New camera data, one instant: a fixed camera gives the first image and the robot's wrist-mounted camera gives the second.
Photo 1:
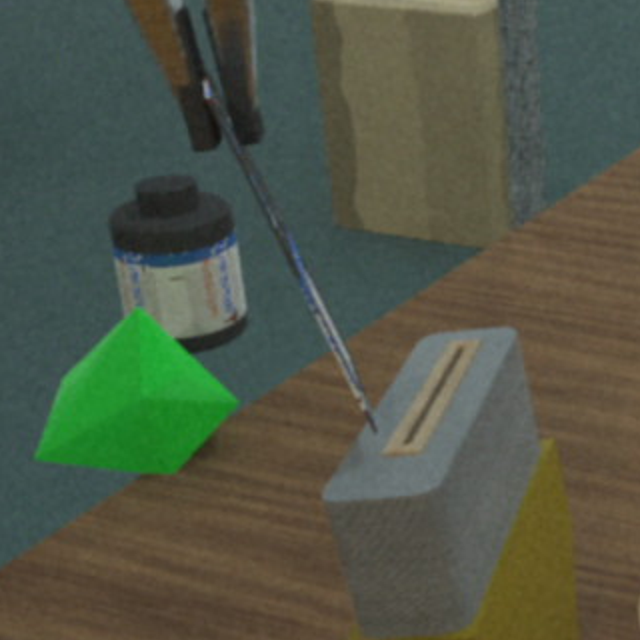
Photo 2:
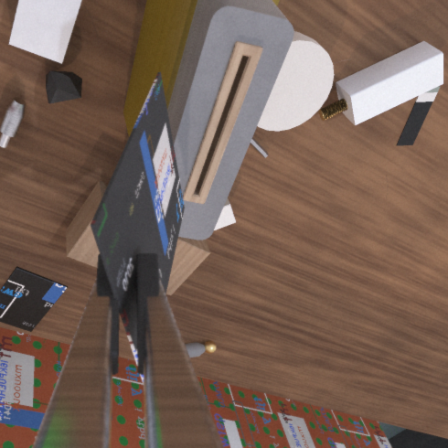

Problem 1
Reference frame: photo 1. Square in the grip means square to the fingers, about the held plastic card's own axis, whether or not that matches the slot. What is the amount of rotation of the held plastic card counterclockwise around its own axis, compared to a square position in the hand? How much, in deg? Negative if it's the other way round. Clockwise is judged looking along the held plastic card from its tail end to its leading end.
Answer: 13

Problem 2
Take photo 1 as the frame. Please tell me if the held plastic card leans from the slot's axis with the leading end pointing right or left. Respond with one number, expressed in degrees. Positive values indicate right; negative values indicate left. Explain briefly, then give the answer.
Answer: Leading end at (362, 393)
50 mm back along its center line: (274, 216)
If it were straight, that would be at (314, 205)
The difference has a component of 42.0 px left
At about 4.42 px/mm, that's 42.0 / 4.42 = 9.5 mm
Its tail end leans asin(9.5 / 50) = 11° that way, so its leading end points right
Final answer: 11

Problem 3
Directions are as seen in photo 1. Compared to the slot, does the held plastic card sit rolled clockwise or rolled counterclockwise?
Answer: counterclockwise

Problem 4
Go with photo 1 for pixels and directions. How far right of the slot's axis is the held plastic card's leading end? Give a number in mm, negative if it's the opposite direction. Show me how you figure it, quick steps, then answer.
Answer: Leading end at (362, 393), slot at (434, 391)
Gap along the axis ≈ 4.1 mm
Pushed straight in, it lands at (366, 408)
Its miss has a component of 70.4 px left
Scale that way ≈ 4.1 px/mm
Offset = 70.4 / 4.1 = 17.2 mm
Final answer: -17.2
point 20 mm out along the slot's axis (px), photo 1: (418, 319)
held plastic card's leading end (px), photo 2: (172, 146)
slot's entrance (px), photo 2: (218, 133)
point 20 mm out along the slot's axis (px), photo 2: (225, 160)
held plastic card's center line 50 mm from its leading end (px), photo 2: (148, 227)
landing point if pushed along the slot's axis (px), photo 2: (172, 141)
